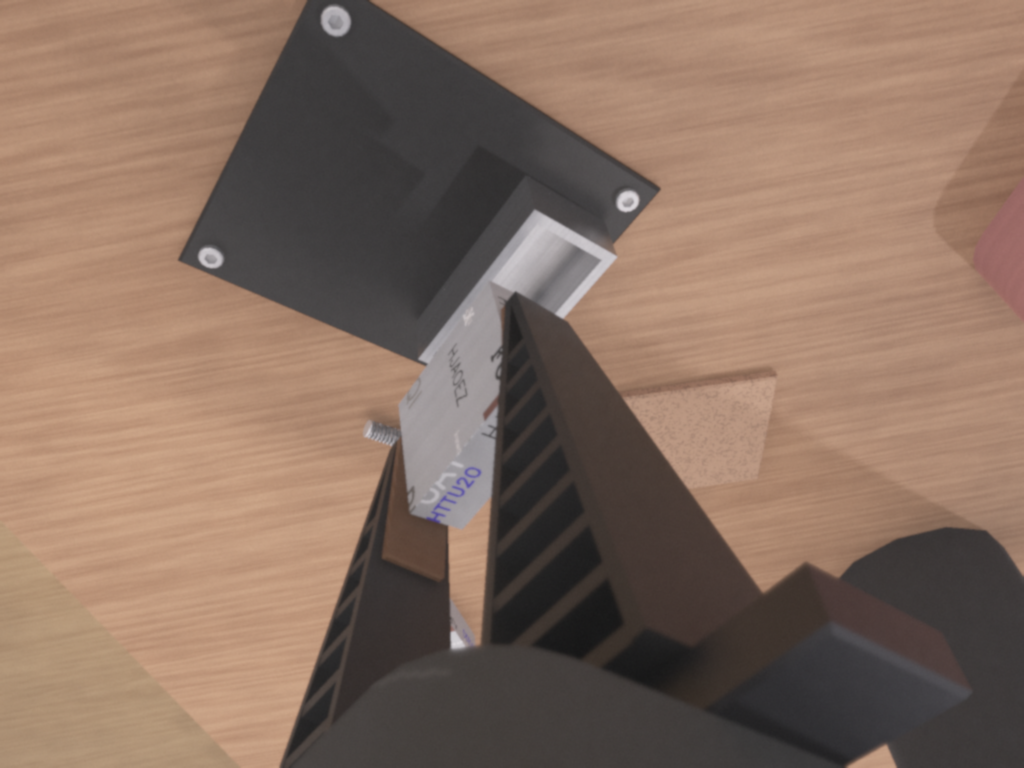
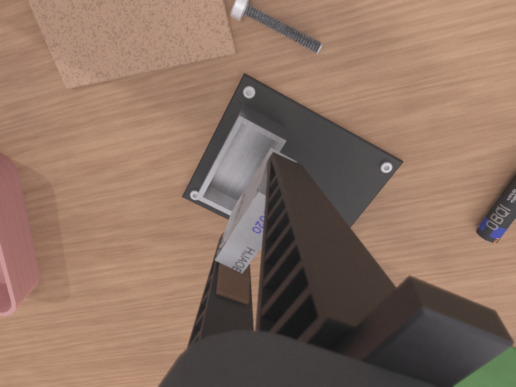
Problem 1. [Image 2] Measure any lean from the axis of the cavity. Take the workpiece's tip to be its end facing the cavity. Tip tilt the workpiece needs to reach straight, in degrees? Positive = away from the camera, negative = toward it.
+4°
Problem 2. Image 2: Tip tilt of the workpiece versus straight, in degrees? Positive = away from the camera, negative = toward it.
-4°
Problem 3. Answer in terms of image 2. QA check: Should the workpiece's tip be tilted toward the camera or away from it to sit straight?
The tip should be tilted 4° away from the camera.
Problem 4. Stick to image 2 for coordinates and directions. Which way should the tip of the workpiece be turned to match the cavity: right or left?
Left
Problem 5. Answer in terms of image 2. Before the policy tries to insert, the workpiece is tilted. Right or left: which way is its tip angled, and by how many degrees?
Right, 2 degrees
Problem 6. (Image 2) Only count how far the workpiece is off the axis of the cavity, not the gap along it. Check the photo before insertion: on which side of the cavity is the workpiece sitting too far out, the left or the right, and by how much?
The right, 11.2 mm
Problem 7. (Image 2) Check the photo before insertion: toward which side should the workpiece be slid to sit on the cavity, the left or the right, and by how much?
The left, 11.2 mm
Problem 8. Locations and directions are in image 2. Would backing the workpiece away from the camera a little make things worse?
No
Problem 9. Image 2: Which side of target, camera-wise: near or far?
Near.
